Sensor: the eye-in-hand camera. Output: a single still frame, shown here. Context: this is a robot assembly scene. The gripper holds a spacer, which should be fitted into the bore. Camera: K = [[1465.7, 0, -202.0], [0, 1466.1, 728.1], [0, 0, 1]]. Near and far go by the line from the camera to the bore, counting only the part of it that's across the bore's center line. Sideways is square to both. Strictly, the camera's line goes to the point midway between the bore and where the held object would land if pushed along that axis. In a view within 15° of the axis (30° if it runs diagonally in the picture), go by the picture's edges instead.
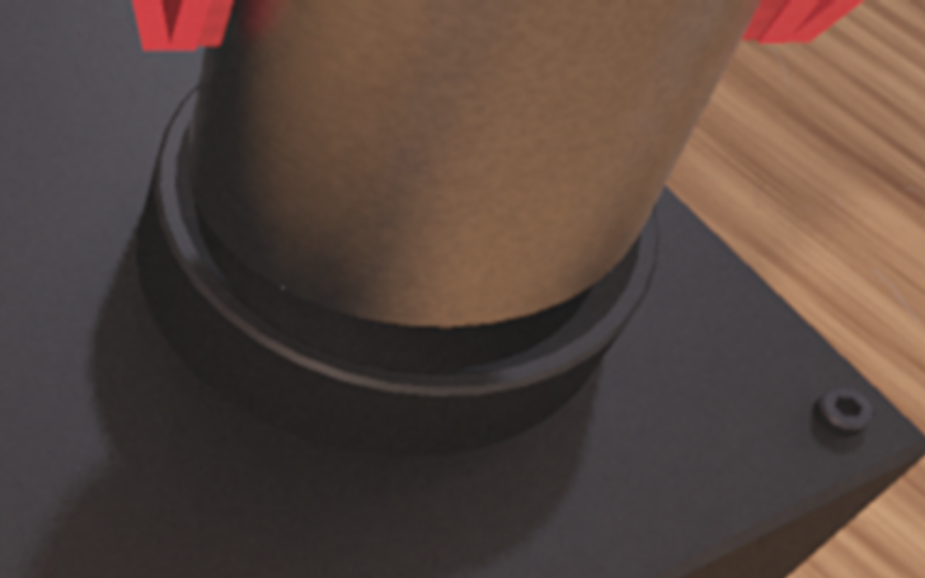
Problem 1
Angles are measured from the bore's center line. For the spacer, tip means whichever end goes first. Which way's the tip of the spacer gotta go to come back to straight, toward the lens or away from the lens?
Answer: Away
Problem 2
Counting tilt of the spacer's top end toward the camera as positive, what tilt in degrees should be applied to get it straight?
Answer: 2°
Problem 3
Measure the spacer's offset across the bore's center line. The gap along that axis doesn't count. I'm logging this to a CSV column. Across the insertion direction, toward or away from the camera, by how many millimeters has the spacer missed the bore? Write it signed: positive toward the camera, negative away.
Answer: 8.0
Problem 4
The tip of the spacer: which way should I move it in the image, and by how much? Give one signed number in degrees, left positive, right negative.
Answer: 5°
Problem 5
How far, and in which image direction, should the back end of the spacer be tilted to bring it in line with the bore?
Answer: 5° to the right
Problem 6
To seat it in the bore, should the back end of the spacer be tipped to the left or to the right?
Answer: right
